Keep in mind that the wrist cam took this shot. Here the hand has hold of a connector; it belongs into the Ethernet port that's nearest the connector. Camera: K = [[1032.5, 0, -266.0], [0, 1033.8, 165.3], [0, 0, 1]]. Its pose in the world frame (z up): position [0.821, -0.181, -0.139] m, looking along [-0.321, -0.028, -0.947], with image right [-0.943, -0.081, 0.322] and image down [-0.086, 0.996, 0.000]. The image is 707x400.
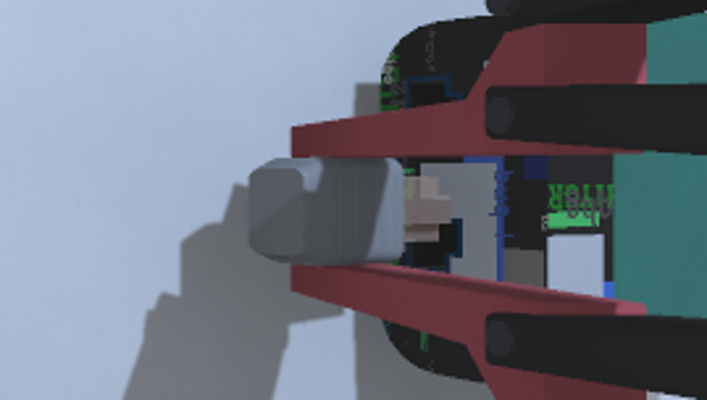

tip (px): (420, 208)
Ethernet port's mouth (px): (427, 235)
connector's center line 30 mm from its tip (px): (312, 210)
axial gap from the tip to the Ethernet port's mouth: 4.2 mm
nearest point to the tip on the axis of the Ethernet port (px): (411, 236)
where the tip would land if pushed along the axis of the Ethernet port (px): (437, 207)
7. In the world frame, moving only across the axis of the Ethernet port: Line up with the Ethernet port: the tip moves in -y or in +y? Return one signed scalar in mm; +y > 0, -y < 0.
5.3
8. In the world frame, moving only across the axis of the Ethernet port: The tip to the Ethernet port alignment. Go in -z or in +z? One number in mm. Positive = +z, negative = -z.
-1.9
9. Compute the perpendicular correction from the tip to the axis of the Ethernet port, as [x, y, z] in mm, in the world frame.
[-0.5, 5.3, -1.9]
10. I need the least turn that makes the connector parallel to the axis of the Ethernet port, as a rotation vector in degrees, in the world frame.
[-1, 6, 0]
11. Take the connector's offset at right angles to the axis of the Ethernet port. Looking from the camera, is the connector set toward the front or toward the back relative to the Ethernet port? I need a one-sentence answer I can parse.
It is set toward the front.
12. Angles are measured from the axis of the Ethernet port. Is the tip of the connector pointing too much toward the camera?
No
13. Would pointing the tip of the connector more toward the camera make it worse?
No
